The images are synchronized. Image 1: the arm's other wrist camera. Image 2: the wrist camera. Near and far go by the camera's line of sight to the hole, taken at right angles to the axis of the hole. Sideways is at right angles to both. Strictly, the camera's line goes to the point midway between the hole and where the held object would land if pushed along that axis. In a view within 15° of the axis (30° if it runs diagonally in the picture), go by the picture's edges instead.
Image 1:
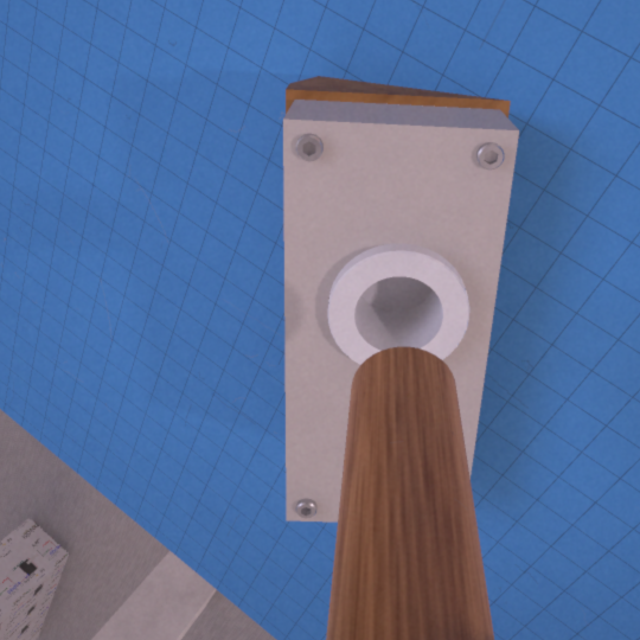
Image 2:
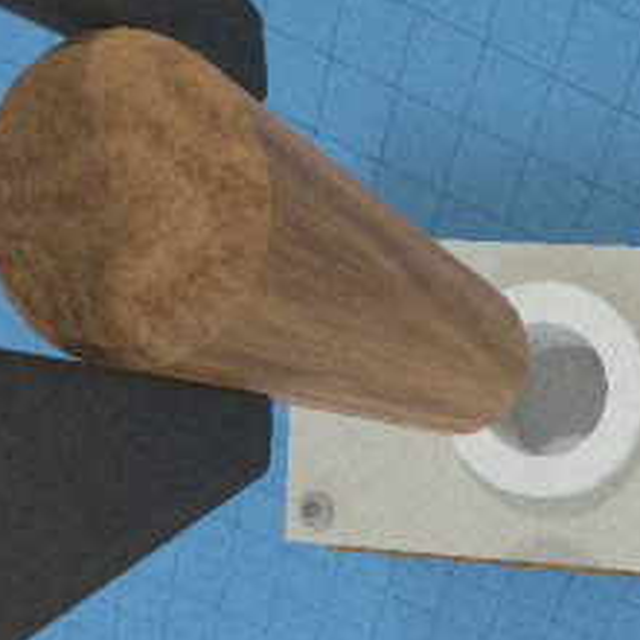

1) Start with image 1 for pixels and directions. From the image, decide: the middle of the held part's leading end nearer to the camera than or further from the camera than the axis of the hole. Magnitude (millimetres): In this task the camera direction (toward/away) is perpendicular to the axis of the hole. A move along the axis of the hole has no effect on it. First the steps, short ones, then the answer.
Image 1: tip at (403, 386), hole at (398, 316)
Image 2: tip at (456, 357), hole at (542, 390)
Let g be the gap along the axis, d the offset away from image 1's camera, and s the offset to the right in image 1
s ≈ -0.1 mm
In image 1 it looks 12.4 mm out along the axis: 0.52 g + 0.85 d = 12.4
In image 2 it looks 10.6 mm out along the axis: 0.27 g - 0.79 d + 0.55 s = 10.6
Solving: g = 29.4 mm, d = -3.4 mm
Final answer: nearer, 3.4 mm
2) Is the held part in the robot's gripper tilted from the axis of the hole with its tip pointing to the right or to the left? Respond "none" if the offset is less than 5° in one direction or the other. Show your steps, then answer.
Tip at (403, 386)
30 mm back along its center line: (407, 530)
If it were straight, that would be at (414, 530)
The difference has a component of 7.1 px to the left
At about 7.57 px/mm, that's 7.1 / 7.57 = 0.9 mm
Its tail end leans asin(0.9 / 30) = 2° that way, so its tip points to the right
Final answer: none
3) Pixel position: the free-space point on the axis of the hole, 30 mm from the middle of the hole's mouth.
(405, 403)
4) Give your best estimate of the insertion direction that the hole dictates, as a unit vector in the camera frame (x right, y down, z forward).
[-0.01, -0.38, 0.93]
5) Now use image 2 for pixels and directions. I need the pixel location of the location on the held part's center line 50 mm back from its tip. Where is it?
(217, 248)
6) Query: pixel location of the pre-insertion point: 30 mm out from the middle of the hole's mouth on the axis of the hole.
(483, 353)
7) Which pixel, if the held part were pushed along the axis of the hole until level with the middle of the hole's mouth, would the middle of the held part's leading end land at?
(519, 392)
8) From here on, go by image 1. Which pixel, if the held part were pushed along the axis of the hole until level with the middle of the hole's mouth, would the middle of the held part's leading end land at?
(397, 302)
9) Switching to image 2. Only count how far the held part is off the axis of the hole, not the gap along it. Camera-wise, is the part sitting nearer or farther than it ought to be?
farther
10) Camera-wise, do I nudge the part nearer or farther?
nearer
